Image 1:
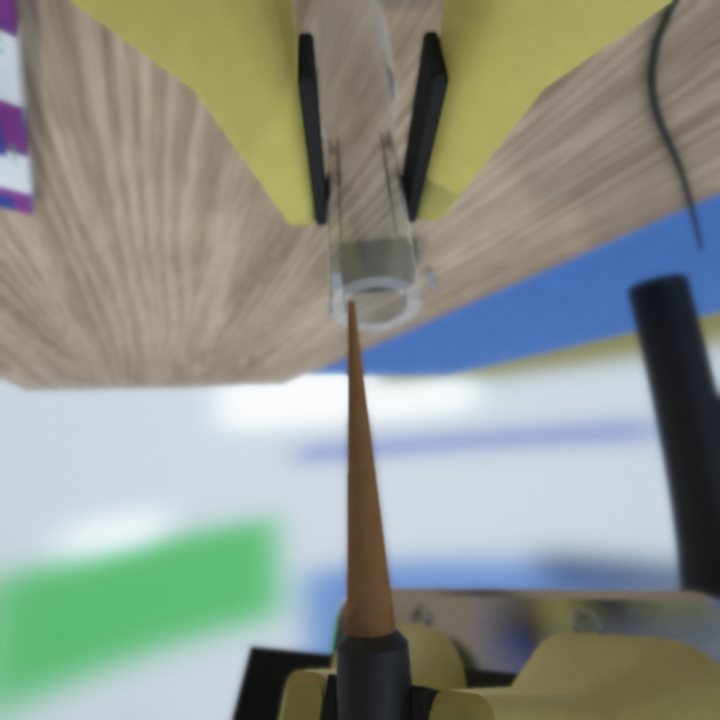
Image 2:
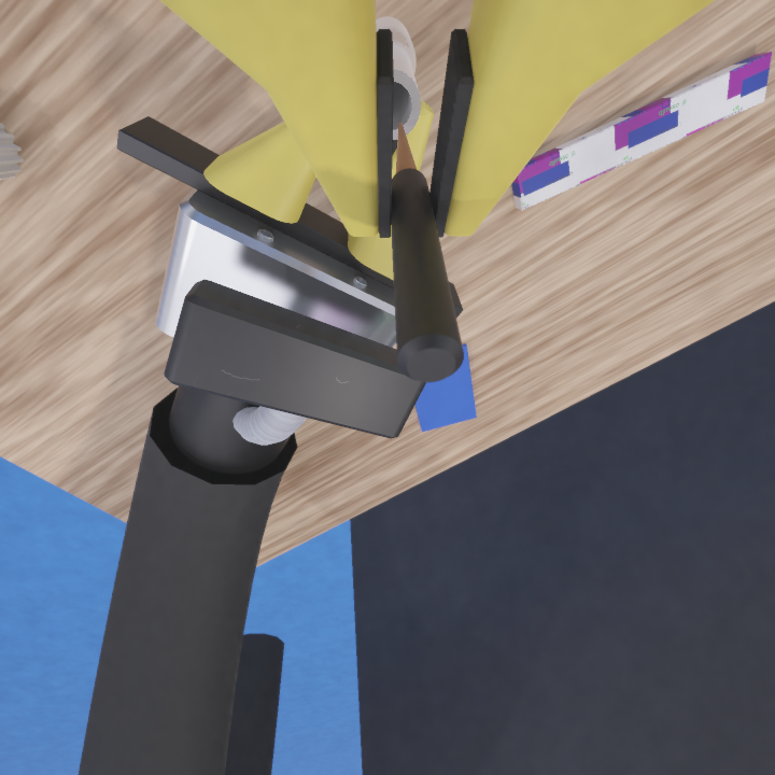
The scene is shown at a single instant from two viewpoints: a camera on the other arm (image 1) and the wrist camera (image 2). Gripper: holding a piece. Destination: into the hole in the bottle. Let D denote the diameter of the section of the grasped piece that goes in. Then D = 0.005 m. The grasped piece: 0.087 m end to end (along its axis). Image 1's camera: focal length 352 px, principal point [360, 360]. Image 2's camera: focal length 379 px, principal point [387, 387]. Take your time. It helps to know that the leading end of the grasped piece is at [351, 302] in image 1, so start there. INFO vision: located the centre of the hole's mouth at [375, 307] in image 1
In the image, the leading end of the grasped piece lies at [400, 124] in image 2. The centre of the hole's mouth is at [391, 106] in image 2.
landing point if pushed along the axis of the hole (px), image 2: [400, 124]
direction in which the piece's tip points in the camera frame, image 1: [-0.06, -0.90, 0.44]
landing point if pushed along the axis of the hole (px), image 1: [351, 300]
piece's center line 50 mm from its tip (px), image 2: [411, 210]
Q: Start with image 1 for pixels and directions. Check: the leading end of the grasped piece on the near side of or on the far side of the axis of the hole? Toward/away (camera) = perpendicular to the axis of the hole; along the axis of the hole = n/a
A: near side
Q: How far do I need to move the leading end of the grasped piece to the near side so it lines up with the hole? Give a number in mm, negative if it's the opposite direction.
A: -2
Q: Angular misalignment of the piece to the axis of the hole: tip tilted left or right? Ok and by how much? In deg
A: 0°
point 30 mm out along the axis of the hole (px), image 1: [395, 515]
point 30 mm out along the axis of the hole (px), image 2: [395, 146]
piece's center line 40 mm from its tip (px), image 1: [371, 629]
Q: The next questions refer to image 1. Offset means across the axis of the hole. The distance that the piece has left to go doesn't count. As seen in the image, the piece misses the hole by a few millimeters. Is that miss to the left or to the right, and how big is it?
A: To the left, 4 mm
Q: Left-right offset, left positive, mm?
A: 4 mm
